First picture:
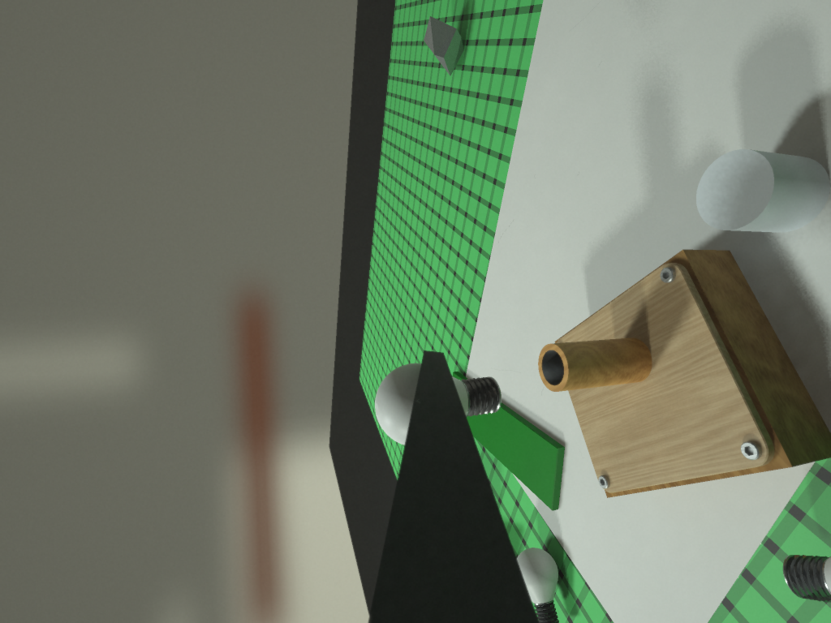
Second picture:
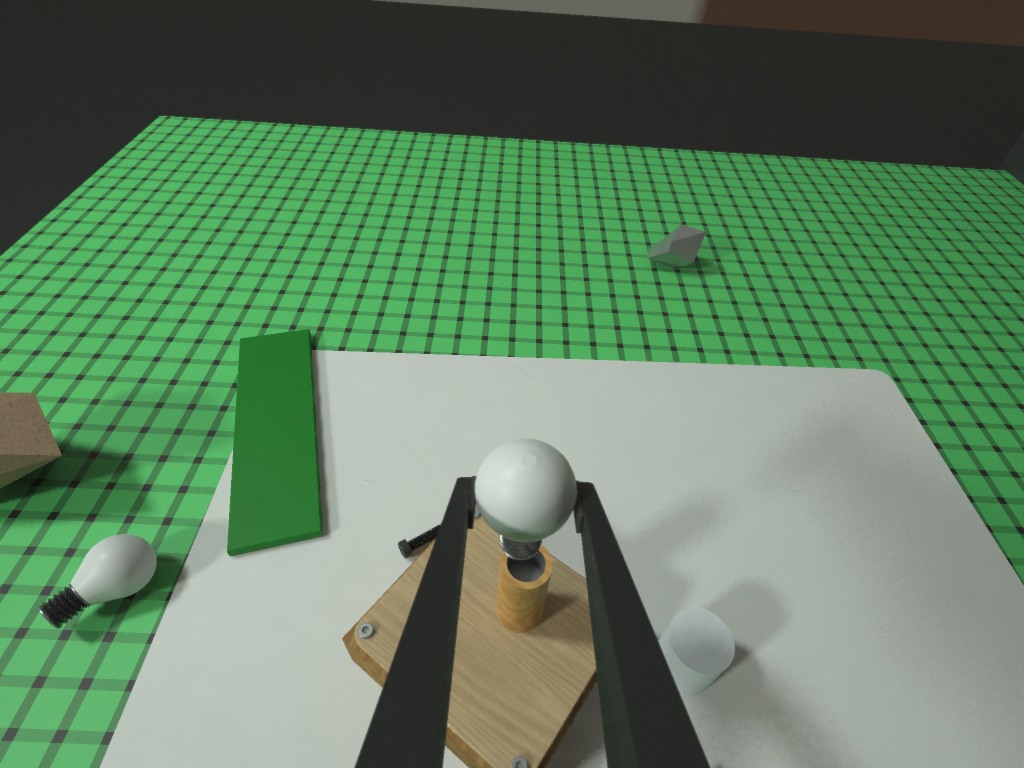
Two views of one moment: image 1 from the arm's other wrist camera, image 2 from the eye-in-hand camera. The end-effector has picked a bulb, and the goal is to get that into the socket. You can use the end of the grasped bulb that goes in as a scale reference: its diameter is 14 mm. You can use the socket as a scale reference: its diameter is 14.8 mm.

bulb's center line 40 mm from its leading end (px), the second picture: (527, 472)
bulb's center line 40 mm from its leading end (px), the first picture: (392, 407)
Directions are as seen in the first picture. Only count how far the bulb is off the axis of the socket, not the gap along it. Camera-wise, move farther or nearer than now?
Farther
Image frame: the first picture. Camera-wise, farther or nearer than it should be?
Nearer
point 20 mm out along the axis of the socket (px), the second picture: (530, 537)
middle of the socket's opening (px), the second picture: (526, 563)
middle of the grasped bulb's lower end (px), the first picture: (492, 394)
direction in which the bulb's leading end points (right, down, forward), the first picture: [0.93, -0.05, 0.36]
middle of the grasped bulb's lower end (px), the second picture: (520, 541)
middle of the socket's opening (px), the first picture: (552, 367)
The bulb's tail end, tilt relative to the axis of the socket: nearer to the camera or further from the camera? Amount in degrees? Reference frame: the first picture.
0°
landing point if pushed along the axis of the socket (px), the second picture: (515, 582)
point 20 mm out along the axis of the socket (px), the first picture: (510, 371)
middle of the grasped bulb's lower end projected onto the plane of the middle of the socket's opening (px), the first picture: (560, 386)
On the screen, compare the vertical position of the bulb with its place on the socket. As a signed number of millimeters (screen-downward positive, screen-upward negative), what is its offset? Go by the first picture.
+8.0 mm
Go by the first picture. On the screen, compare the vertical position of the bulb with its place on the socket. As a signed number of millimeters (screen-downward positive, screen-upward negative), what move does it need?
-8.0 mm
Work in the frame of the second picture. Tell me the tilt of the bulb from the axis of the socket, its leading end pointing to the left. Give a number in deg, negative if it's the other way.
0
